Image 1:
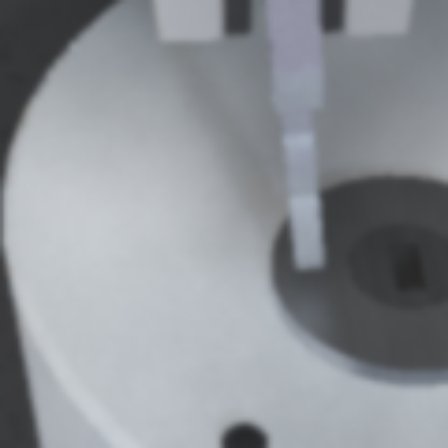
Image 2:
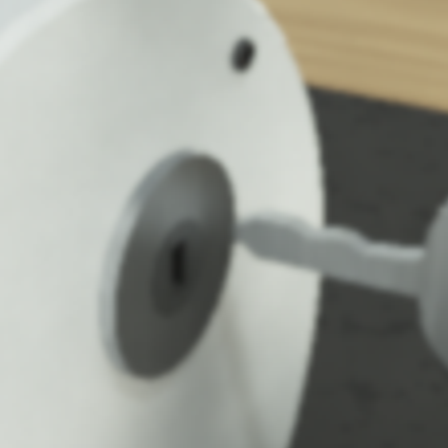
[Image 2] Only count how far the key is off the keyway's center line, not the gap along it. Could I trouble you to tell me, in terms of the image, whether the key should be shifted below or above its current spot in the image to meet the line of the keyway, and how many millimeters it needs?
Below, 6.8 mm
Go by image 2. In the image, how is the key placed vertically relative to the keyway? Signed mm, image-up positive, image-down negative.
+6.8 mm
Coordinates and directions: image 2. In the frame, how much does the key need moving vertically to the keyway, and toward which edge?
6.8 mm, toward the bottom edge
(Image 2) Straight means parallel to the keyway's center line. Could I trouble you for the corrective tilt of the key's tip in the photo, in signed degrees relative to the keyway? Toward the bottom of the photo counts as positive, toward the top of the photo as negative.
-3.2°
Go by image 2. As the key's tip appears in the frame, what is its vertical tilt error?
Tip tilted down
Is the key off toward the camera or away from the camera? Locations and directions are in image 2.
away from the camera
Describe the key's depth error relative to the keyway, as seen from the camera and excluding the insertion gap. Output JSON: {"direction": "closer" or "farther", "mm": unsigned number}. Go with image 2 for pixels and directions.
{"direction": "farther", "mm": 7.9}
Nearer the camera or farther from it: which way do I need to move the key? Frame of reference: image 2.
Nearer the camera.
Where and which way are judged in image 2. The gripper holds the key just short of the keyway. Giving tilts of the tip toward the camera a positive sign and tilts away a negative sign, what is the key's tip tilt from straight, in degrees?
+5.7°
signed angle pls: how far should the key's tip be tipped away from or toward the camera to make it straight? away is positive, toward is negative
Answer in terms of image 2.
+5.7°
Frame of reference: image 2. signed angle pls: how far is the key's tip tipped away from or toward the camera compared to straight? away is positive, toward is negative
-5.7°
